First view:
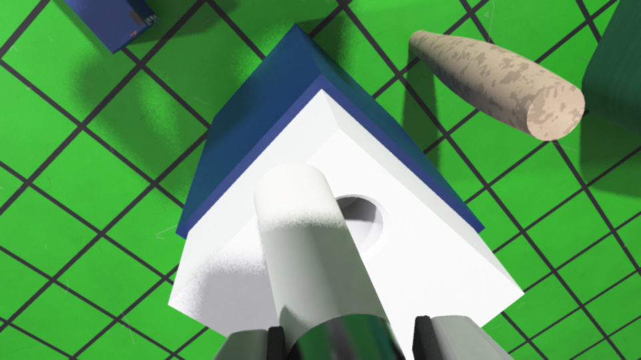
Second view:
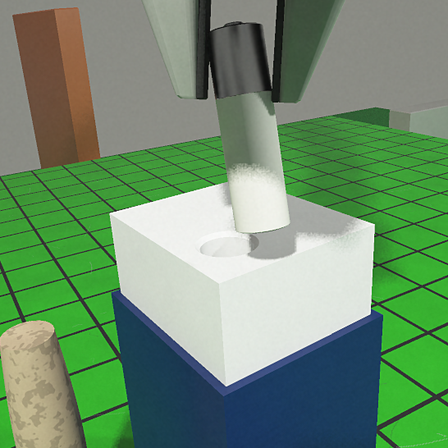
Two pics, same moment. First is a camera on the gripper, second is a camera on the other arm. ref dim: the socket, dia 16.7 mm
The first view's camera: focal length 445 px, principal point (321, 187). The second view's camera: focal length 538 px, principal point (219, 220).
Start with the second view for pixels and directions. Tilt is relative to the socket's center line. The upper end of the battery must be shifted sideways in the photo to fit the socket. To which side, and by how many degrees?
Right, 6°

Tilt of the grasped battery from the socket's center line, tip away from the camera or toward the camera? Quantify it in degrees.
11 degrees toward

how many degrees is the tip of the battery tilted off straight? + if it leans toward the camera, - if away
+11°

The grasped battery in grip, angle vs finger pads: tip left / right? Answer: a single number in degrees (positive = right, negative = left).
12

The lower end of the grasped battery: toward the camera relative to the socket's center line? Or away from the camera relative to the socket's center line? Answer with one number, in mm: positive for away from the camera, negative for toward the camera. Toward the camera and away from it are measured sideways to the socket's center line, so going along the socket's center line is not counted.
-19.8
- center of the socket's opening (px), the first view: (349, 231)
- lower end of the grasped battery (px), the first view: (291, 193)
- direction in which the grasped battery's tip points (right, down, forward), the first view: [-0.24, -0.59, 0.77]
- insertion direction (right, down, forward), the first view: [-0.11, -0.45, 0.89]
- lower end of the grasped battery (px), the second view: (262, 227)
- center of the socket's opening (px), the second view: (226, 243)
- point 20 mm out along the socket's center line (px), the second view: (222, 180)
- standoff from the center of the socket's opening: 12.8 mm
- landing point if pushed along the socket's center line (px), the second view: (264, 271)
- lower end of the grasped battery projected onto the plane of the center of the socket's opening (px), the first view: (288, 165)
